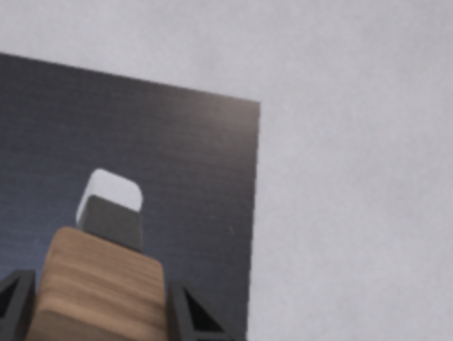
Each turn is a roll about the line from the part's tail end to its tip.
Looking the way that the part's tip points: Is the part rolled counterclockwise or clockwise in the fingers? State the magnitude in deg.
18 degrees clockwise

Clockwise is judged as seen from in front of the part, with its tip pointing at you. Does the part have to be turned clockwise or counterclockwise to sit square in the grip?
Clockwise

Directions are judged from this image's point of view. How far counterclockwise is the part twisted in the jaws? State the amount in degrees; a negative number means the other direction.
-18
